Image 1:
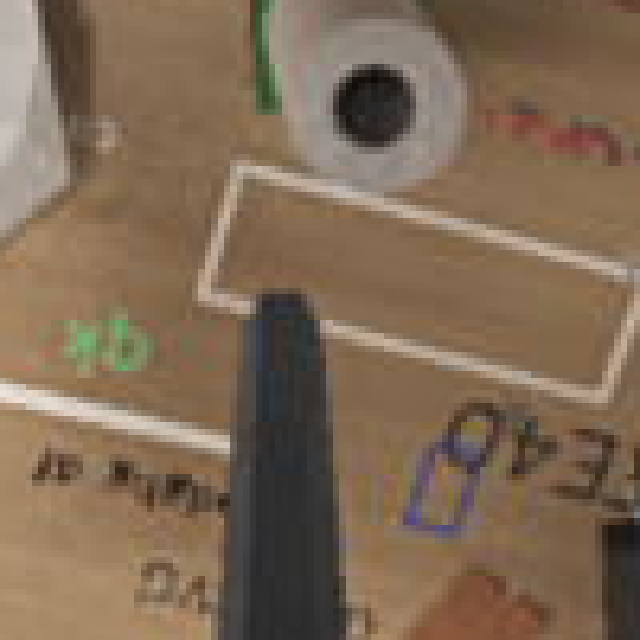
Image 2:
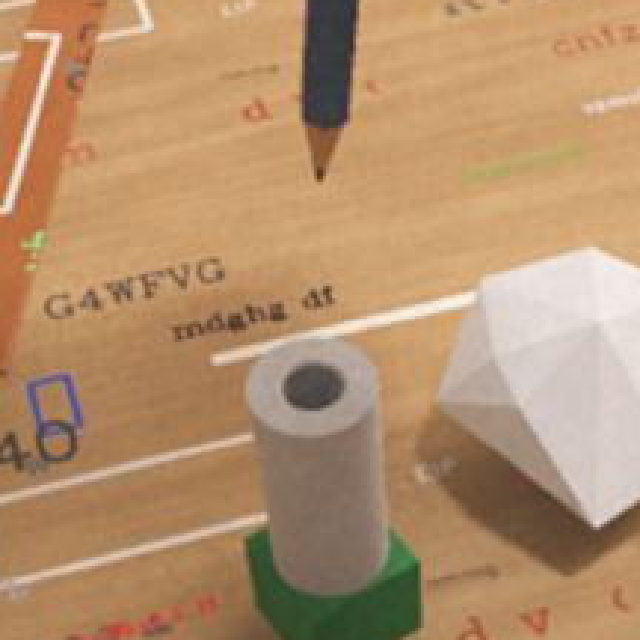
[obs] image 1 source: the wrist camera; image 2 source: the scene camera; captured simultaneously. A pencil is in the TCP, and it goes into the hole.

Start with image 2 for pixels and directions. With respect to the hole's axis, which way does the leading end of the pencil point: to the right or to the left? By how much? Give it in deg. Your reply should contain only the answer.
7 degrees left
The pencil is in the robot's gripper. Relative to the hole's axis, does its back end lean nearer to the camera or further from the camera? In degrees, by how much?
6 degrees nearer
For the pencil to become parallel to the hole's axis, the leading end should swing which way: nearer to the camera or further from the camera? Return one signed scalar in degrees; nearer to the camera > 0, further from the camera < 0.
6
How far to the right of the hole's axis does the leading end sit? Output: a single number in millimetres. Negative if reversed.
4.5
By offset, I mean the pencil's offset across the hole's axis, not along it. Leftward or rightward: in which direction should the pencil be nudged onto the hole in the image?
Leftward
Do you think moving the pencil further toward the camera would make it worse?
No
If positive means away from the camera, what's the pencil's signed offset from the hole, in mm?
+18.6 mm
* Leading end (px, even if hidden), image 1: [281, 296]
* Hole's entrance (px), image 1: [376, 107]
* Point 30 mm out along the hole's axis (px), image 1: [407, 180]
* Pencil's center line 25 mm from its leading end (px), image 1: [281, 352]
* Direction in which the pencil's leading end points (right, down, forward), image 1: [0.00, -0.35, 0.94]
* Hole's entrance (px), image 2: [312, 385]
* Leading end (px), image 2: [319, 180]
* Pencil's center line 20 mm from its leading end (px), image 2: [326, 77]
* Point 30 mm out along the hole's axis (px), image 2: [295, 242]
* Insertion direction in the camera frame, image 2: [0.01, 0.56, 0.83]
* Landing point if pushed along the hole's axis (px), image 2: [330, 301]
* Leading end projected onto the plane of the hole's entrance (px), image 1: [268, 224]
